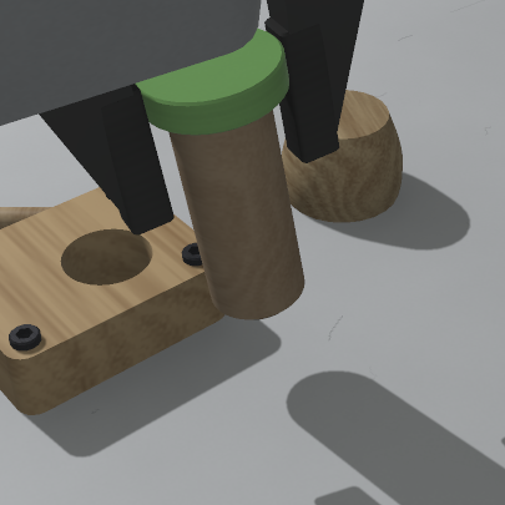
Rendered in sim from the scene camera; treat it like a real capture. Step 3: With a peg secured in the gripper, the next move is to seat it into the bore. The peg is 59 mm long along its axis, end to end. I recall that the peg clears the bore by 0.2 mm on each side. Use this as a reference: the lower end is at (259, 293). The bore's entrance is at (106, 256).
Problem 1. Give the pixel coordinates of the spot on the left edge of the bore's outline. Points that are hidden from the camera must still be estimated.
(60, 261)
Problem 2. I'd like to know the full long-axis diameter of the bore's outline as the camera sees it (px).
92
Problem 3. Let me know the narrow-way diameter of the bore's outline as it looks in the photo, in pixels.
55
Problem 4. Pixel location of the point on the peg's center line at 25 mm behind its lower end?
(239, 203)
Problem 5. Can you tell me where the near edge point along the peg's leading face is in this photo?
(263, 318)
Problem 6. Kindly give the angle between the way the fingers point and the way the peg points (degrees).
0
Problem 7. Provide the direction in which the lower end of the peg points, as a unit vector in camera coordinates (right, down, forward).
[0.13, 0.77, 0.63]
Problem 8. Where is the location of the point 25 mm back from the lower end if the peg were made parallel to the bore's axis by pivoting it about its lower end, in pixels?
(254, 200)
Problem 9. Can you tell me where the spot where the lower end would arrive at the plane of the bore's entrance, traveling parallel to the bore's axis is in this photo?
(259, 302)
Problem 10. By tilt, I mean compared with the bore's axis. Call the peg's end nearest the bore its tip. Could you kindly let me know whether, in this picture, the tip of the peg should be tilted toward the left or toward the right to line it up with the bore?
The tip should be tilted toward the left.
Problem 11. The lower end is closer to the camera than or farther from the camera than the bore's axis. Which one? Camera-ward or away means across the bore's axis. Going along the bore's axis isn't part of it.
Closer
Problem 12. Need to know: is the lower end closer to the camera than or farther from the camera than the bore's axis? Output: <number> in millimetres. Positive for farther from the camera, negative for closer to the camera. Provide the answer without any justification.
-22
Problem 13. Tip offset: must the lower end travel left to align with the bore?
Yes
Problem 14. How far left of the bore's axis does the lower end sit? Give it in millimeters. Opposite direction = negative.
-33
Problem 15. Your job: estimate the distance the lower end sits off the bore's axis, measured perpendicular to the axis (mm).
40
